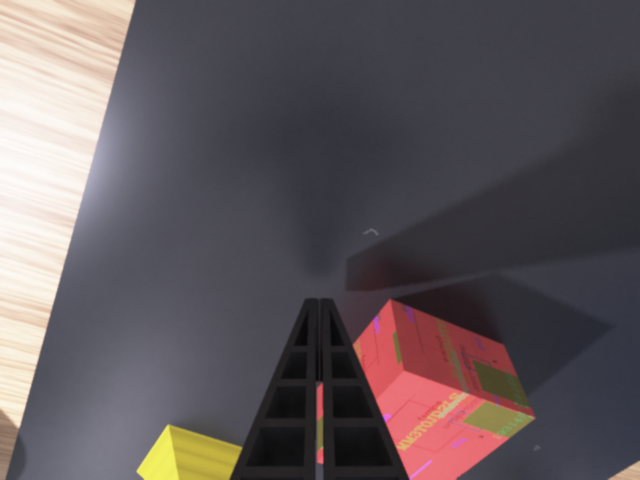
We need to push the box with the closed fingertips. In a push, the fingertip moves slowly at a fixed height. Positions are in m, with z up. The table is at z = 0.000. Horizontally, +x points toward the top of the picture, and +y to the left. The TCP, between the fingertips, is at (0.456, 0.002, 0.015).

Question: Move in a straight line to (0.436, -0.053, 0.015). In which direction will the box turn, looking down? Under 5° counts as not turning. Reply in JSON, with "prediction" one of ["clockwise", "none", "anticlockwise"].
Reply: {"prediction": "clockwise"}

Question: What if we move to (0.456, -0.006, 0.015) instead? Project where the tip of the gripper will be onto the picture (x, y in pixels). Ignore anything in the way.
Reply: (340, 314)

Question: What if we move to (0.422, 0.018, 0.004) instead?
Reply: (281, 354)

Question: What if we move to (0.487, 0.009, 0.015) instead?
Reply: (298, 243)

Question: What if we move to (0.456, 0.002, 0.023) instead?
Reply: (320, 330)
